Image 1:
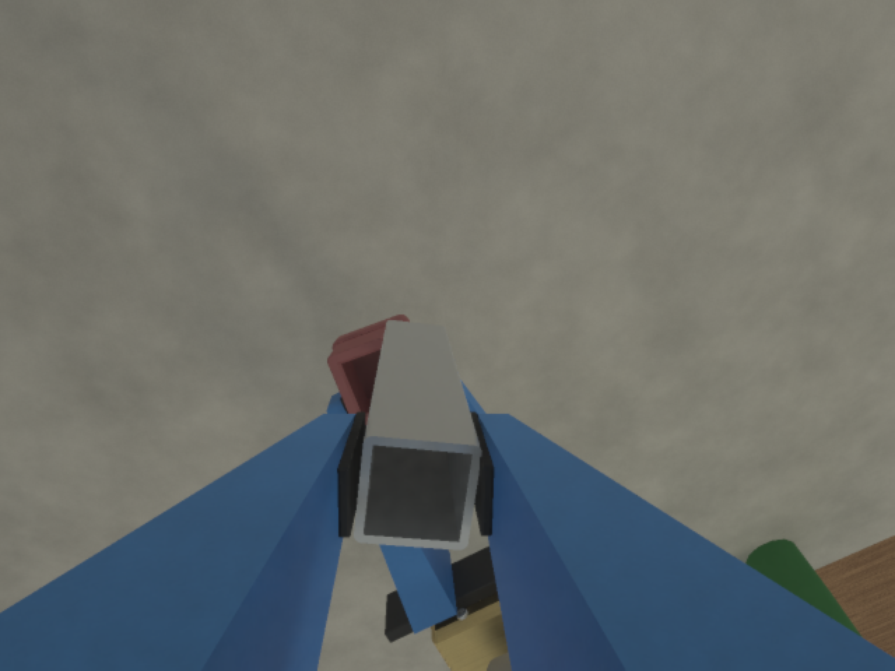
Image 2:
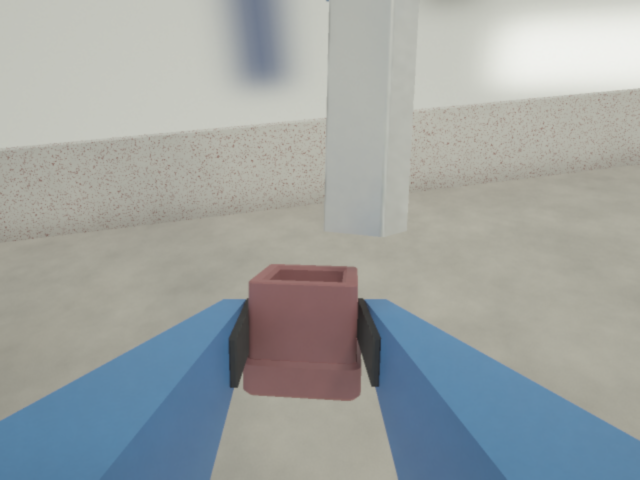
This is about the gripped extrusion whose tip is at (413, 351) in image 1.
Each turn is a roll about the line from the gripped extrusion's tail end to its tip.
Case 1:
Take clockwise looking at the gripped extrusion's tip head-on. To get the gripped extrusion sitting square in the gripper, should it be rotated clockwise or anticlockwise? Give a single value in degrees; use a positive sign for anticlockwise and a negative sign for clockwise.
-6
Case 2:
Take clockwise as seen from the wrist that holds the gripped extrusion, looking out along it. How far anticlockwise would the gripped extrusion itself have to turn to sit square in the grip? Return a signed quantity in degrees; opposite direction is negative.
6
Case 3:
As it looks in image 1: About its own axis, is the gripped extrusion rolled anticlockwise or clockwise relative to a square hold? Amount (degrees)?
clockwise, 6 degrees
